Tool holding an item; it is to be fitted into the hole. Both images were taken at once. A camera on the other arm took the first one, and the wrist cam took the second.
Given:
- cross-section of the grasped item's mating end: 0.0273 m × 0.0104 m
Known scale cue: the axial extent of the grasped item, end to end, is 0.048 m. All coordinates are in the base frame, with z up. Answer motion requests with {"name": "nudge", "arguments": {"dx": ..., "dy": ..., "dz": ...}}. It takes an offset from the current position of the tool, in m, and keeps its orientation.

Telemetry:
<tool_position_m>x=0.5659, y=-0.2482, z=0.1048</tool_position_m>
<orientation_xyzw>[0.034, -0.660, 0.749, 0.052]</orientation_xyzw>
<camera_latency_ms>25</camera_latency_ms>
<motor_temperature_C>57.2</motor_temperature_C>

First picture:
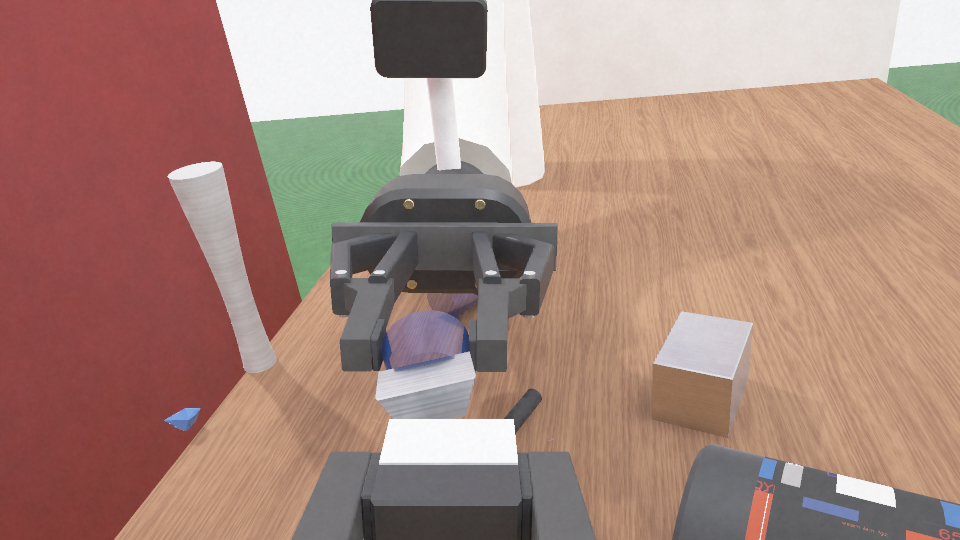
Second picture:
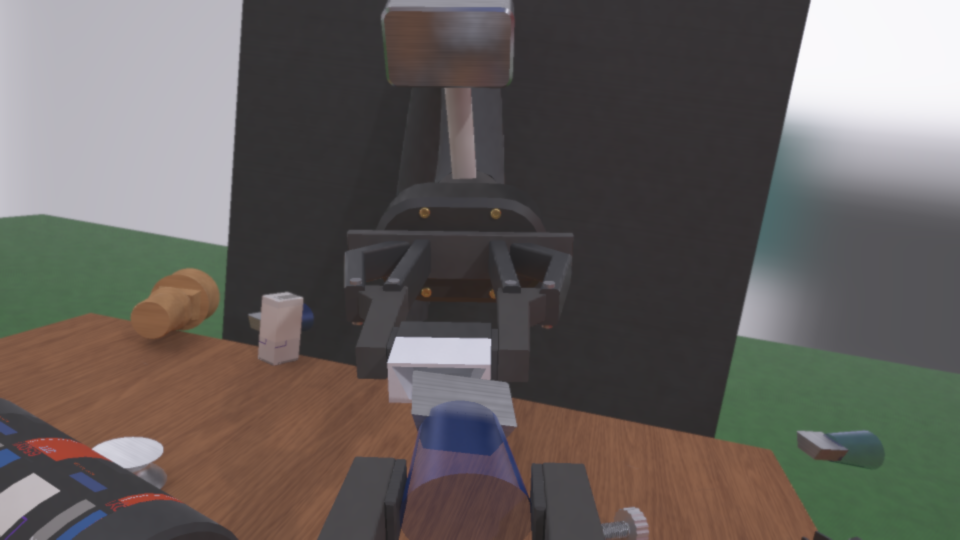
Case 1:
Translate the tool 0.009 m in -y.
{"name": "nudge", "arguments": {"dx": 0.0000, "dy": -0.0090, "dz": 0.0000}}
